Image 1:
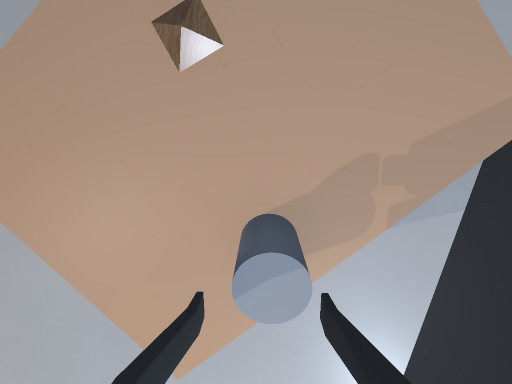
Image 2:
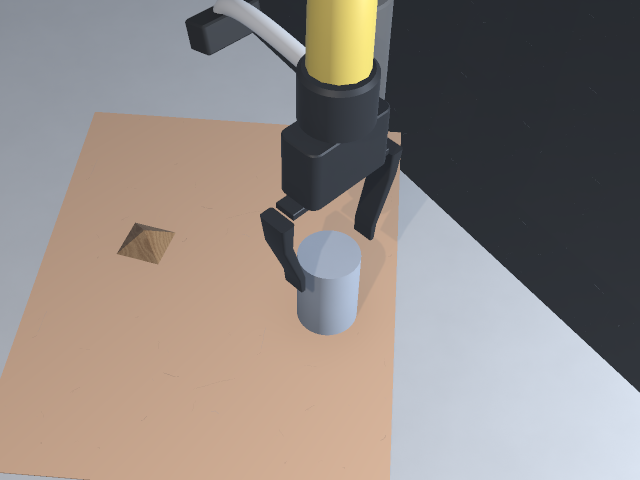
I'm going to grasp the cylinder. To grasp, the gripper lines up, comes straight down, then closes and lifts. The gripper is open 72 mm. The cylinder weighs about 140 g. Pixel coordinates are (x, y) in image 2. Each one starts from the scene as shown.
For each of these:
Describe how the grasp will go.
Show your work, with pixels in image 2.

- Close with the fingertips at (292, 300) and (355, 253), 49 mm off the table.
Way in: clear.
The fingers overlap it by 25 mm from their tips.
Width at the pads: 50 mm
Once gripped, the pads press on it head-on.
Weight: about 140 g
Center of mass: (327, 283), 1 mm horizontally from the middle of where it's gripped
The pads can hold that.
Answer: It's held firmly, and lifts cleanly.

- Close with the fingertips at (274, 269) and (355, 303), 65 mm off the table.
Way in: clear.
The fingers overlap it by 9 mm from their tips.
They meet a corner or a slope.
That's too steep for friction to hold.
Answer: It slips out as the fingers close.

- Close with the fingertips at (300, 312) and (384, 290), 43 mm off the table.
Way in: clear.
The fingers overlap it by 32 mm from their tips.
They only catch its edge, so the first finger pushes it aside.
Answer: A finger catches its edge, and pushes it aside.

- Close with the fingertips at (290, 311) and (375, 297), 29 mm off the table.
Way in: clear.
The fingers overlap it by 46 mm from their tips.
Width at the pads: 48 mm
Once gripped, the pads press on it about 20° from head-on.
Weight: about 140 g
Center of mass: (327, 283), 17 mm horizontally from the middle of where it's gripped
The pads can hold that.
Answer: It's held firmly, and lifts cleanly.

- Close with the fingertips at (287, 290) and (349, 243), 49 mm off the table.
Way in: clear.
The fingers overlap it by 26 mm from their tips.
Width at the pads: 50 mm
Once gripped, the pads press on it about 5° from head-on.
Weight: about 140 g
Center of mass: (327, 283), 11 mm horizontally from the middle of where it's gripped
The pads can hold that.
Answer: It's held firmly, and lifts cleanly.
